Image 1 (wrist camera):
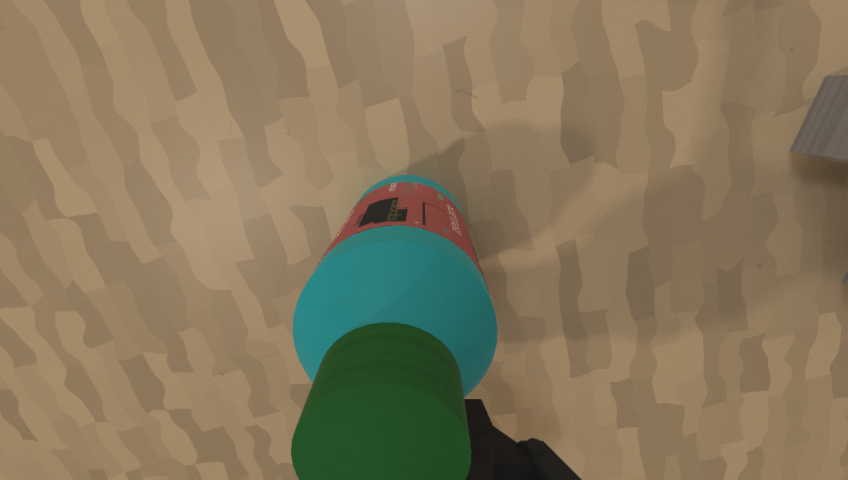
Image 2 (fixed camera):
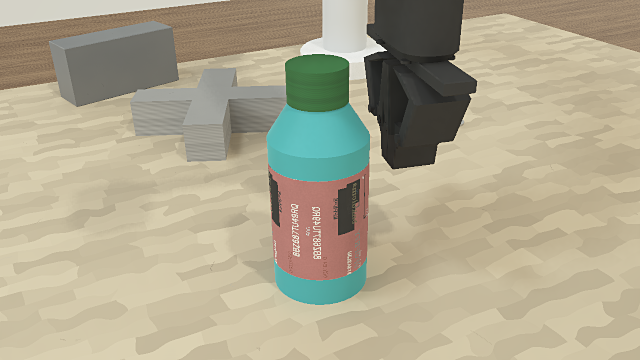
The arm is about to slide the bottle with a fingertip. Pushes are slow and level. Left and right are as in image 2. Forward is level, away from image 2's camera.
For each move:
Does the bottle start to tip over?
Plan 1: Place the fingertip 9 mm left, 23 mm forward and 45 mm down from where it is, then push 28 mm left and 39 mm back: No.
